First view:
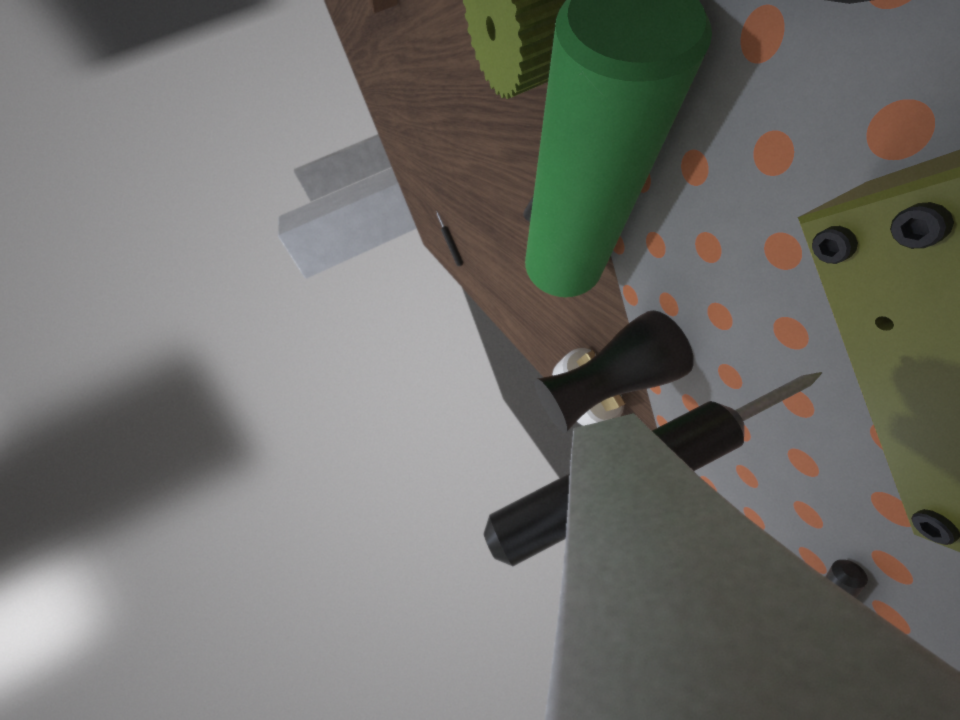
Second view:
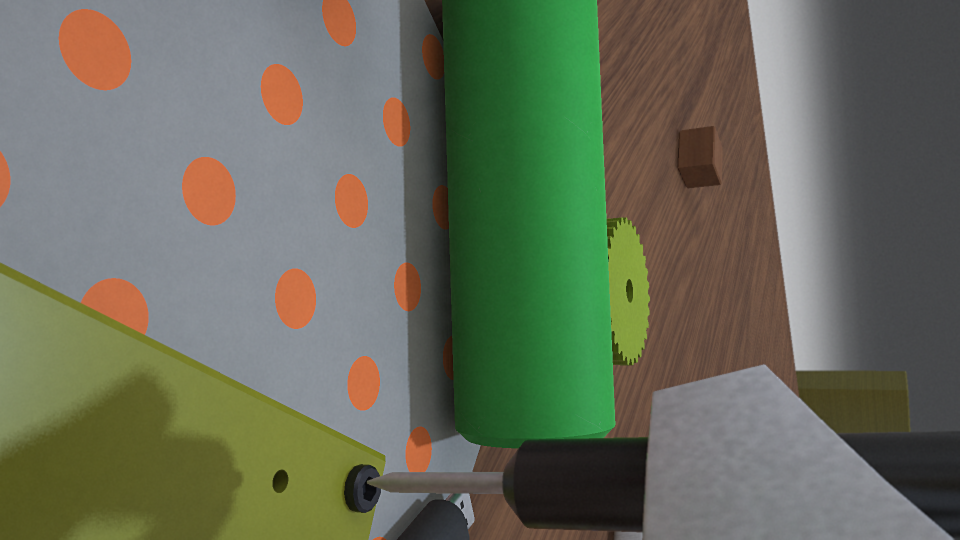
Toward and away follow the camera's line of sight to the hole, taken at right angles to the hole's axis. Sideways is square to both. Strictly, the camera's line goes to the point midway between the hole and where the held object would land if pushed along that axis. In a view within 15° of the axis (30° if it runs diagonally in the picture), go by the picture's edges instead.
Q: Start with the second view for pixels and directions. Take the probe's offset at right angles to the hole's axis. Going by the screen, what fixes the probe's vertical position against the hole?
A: Bring it lower
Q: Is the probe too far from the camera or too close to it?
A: Too close to the camera, by 1.9 mm.
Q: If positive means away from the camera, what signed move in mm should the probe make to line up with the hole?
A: +1.9 mm
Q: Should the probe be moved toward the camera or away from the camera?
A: away from the camera
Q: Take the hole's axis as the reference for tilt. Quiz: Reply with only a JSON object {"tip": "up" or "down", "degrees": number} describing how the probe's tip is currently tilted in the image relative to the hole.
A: {"tip": "down", "degrees": 4}
